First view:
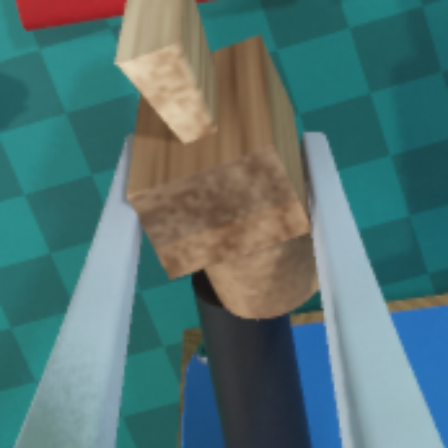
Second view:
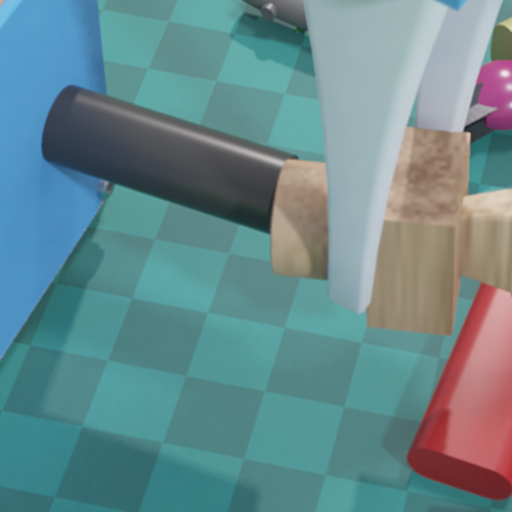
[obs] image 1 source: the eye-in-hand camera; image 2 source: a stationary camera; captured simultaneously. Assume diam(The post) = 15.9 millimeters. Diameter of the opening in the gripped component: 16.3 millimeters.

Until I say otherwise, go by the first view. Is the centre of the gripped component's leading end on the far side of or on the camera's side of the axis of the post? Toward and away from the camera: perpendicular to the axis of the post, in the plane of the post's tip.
camera's side

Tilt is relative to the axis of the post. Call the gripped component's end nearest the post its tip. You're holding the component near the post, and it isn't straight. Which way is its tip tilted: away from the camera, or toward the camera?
away

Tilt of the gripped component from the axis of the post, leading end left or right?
right

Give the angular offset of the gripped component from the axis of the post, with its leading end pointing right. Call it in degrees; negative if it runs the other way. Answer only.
+13
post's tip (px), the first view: [236, 273]
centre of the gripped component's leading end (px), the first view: [275, 265]
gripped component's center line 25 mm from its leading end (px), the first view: [220, 149]
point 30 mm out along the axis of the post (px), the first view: [207, 120]
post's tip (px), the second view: [283, 195]
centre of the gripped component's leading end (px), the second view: [281, 217]
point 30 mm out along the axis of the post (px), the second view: [432, 243]
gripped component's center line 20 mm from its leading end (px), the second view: [388, 228]
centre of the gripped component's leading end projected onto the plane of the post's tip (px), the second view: [268, 212]
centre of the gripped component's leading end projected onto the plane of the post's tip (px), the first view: [277, 277]
